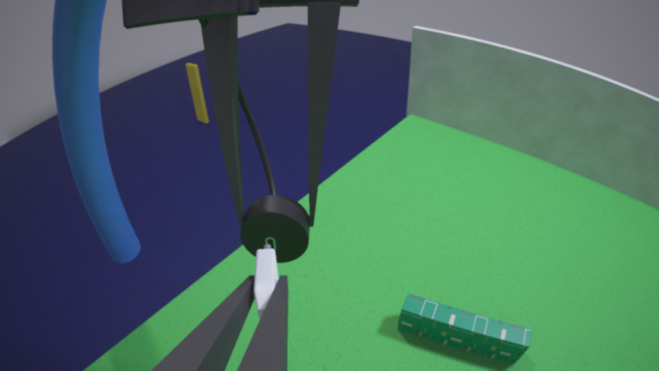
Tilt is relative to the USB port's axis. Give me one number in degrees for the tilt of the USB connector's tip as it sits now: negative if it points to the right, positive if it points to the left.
+5.4°

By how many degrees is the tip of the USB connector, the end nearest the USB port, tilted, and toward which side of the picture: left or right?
5.4° to the left

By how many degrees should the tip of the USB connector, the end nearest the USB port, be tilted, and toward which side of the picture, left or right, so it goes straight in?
5.4° to the right

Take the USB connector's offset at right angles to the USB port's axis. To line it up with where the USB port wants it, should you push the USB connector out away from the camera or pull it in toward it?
Push out

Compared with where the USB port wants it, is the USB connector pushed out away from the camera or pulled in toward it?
Pulled in

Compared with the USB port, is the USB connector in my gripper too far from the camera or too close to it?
It's too close to the camera.

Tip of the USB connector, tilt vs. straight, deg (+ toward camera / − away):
-7.4°
